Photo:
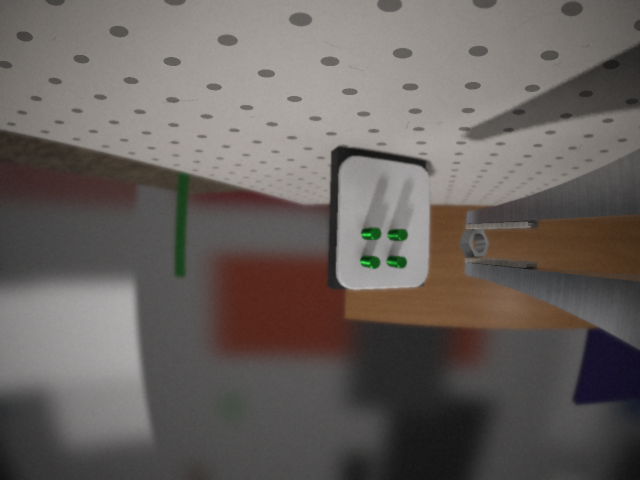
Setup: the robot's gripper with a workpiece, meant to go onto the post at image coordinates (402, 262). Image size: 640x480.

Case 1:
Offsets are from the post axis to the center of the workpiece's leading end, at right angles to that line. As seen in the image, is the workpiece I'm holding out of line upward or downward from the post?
upward
